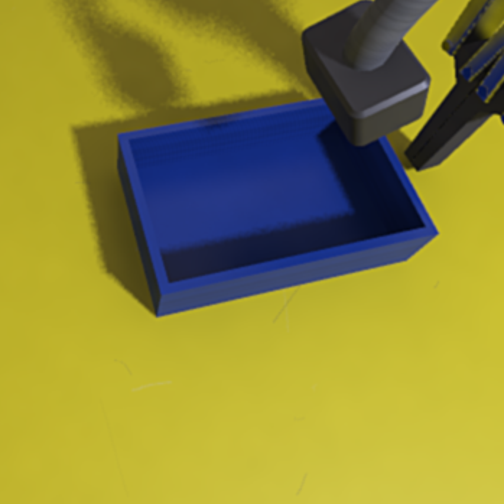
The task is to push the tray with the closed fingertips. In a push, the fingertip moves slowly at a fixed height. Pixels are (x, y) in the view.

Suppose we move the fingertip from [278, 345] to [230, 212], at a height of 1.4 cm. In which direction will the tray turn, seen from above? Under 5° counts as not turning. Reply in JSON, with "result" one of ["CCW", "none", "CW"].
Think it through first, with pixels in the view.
In the view, it goes mostly up.
The center of mass is at [261, 203]. Projected to the push's height, it's at [263, 199].
The push's line passes left of the center of mass.
Pushing up, left of the center of mass, turns it clockwise.
Answer: {"result": "CW"}
